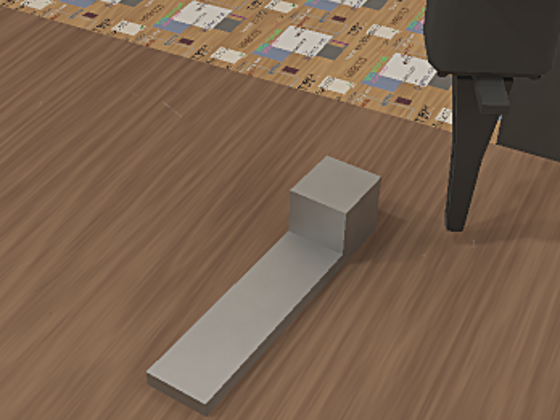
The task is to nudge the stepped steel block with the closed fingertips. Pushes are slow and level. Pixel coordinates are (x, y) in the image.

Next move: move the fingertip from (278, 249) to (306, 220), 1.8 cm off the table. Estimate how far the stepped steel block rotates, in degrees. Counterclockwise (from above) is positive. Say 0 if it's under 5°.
0
